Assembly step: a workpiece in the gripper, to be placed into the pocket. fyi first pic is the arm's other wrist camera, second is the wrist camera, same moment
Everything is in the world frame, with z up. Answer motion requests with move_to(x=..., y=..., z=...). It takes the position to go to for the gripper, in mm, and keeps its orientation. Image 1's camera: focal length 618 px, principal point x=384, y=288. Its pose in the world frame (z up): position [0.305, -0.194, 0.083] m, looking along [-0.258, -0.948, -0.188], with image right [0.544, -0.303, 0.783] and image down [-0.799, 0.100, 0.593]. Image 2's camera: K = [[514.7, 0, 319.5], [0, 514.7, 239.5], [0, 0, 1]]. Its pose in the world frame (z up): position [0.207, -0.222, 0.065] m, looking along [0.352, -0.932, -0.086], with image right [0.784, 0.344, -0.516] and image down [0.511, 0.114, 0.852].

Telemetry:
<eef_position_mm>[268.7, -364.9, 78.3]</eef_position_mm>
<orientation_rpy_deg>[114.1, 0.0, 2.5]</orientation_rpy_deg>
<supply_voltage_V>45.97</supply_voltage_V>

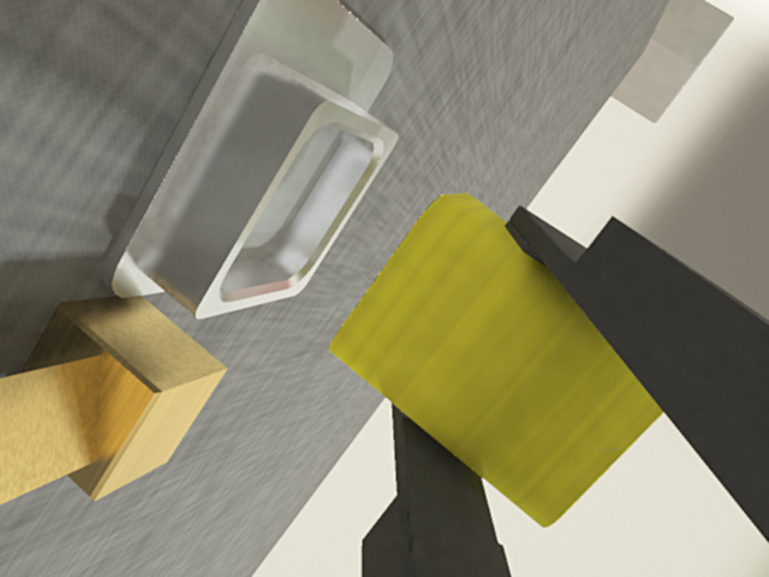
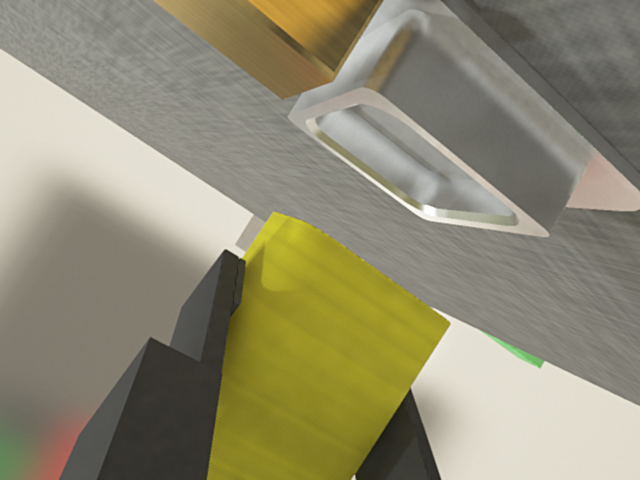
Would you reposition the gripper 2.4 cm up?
move_to(x=268.7, y=-364.9, z=102.3)

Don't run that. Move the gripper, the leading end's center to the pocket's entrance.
move_to(x=265.1, y=-361.2, z=49.5)
